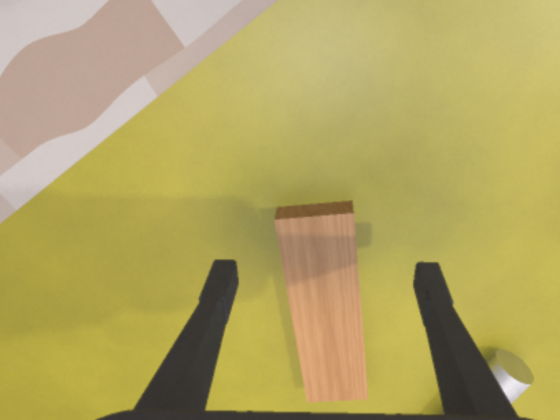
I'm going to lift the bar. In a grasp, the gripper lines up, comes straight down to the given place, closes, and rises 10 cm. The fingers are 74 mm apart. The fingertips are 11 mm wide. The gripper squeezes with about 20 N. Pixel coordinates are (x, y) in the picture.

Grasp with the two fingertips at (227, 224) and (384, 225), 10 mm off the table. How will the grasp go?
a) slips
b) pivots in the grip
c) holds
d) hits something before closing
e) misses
c
